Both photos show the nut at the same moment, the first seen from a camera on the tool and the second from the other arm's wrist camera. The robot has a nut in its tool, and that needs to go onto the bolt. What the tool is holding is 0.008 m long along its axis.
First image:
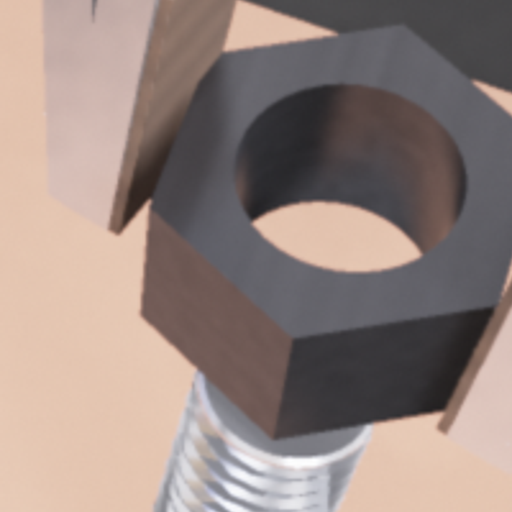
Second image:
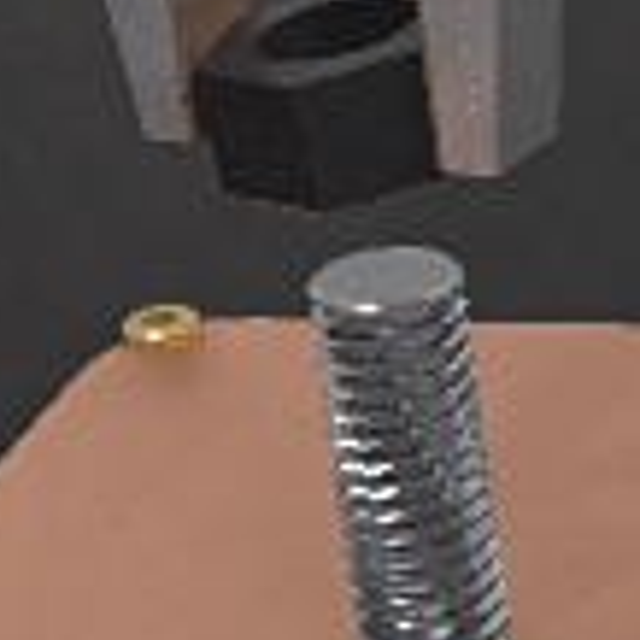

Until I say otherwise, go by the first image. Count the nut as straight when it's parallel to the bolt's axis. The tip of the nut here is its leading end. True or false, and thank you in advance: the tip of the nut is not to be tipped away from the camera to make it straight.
True
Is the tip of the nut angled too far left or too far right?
Too far right
